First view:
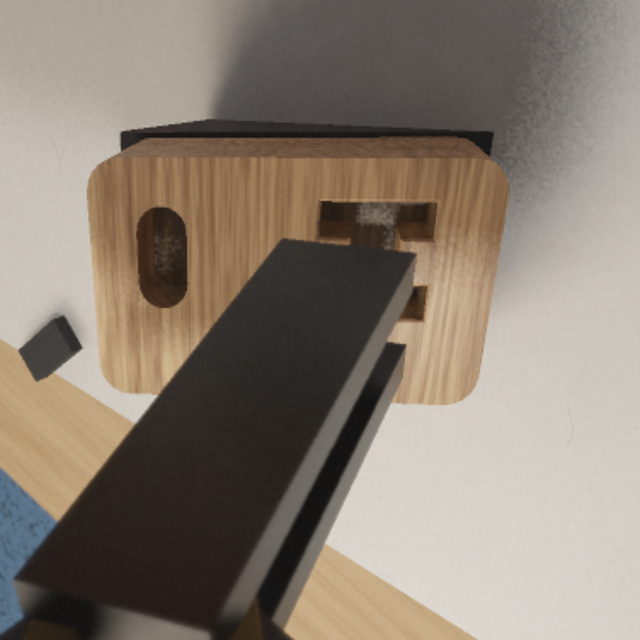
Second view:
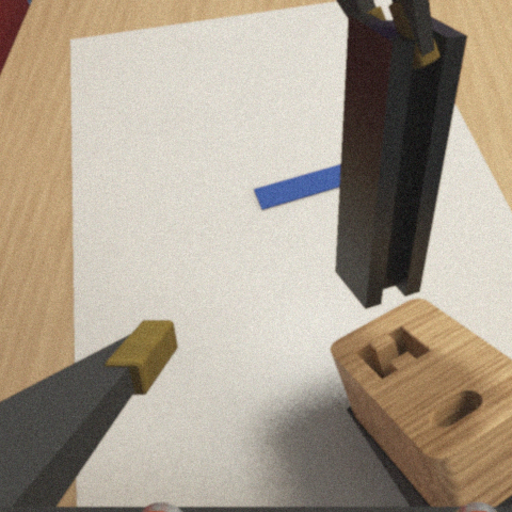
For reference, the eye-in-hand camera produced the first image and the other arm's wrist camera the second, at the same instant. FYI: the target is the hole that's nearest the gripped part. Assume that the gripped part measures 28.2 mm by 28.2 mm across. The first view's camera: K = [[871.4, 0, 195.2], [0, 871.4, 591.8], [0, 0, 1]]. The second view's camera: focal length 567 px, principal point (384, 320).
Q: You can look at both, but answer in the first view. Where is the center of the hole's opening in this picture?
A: (373, 262)
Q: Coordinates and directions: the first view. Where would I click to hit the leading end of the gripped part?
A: (344, 309)
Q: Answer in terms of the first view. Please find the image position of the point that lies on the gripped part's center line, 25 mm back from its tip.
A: (307, 369)
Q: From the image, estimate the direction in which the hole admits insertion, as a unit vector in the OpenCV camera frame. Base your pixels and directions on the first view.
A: [0.14, -0.54, 0.83]
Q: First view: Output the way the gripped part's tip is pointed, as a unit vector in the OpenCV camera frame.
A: [0.39, -0.67, 0.63]
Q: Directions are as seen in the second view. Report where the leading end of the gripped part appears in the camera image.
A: (377, 281)
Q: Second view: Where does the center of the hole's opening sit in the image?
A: (391, 350)
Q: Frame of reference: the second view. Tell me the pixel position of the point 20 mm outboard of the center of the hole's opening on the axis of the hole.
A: (382, 319)
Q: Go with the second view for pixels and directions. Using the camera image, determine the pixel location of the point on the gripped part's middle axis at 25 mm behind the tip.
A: (382, 235)
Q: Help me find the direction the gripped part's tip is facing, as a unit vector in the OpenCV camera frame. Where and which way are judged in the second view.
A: [-0.10, 0.73, 0.67]
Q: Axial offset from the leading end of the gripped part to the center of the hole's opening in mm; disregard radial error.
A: 45.4 mm
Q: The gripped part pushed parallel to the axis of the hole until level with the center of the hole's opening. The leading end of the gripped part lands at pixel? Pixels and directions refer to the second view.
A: (399, 357)
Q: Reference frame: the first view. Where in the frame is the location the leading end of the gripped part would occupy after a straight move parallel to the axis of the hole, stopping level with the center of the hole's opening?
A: (344, 262)
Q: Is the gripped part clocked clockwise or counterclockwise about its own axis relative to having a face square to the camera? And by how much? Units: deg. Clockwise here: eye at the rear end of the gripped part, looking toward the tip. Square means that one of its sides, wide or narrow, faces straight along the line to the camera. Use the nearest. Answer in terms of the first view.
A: 26° counterclockwise
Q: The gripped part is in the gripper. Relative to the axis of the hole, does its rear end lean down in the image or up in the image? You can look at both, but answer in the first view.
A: down
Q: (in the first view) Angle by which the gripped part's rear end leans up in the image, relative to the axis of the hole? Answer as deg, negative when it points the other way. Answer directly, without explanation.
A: -13
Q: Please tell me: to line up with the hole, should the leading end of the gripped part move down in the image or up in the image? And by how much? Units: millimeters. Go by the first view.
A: 0.2 mm up
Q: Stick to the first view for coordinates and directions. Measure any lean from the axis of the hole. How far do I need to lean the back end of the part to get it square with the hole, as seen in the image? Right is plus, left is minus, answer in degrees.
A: 15°
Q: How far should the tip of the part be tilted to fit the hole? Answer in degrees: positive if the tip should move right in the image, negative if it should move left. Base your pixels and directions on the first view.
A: -15°
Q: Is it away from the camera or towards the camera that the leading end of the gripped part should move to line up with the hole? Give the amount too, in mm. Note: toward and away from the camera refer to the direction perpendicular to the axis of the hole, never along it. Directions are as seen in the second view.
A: 6.7 mm away
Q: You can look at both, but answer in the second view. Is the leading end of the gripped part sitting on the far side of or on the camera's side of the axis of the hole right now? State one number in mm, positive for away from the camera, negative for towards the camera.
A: -6.7
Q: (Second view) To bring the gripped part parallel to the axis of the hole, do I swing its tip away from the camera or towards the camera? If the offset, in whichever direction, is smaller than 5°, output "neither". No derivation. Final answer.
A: towards
